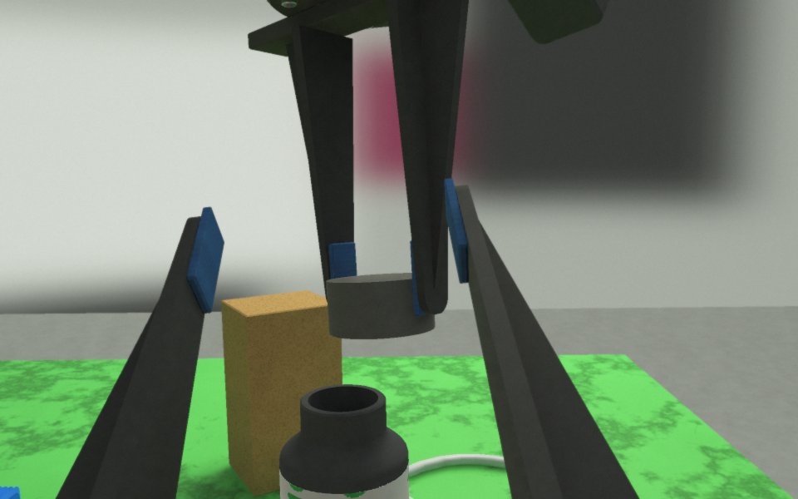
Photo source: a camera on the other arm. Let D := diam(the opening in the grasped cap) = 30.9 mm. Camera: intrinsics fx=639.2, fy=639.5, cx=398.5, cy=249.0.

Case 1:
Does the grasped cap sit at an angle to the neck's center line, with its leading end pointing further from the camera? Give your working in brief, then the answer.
If it were straight, the grasped cap would be seen about 75° from end-on
It's seen about 81° from end-on
Its back end leans 81 - 75 = 6° further from the camera, so its leading end points nearer to the camera
=> no
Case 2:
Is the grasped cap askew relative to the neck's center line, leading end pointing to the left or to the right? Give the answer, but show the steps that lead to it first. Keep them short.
Leading end at [382, 330]
10 mm back along its center line: [380, 299]
If it were straight, that would be at [381, 299]
The difference has a component of 1.3 px to the left
At about 3.11 px/mm, that's 1.3 / 3.11 = 0.4 mm
Its back end leans asin(0.4 / 10) = 2° that way, so its leading end points to the right
=> right
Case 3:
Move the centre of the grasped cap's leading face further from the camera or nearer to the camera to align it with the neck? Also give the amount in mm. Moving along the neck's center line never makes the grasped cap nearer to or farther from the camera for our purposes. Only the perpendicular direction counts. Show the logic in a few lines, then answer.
Leading end at [382, 330], neck at [343, 398]
Gap along the axis ≈ 26.5 mm
Pushed straight on, it lands at [383, 408]
Its miss has a component of 11.8 px nearer to the camera
Scale that way ≈ 1.1 px/mm
Offset = 11.8 / 1.1 = 10.7 mm
=> further, 10.7 mm
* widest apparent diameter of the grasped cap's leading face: 105 px
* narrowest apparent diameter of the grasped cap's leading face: 16 px
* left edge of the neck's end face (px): [301, 399]
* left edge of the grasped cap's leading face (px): [329, 333]
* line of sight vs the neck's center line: 69°
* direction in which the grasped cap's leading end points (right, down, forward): [0.06, 1.00, 0.03]
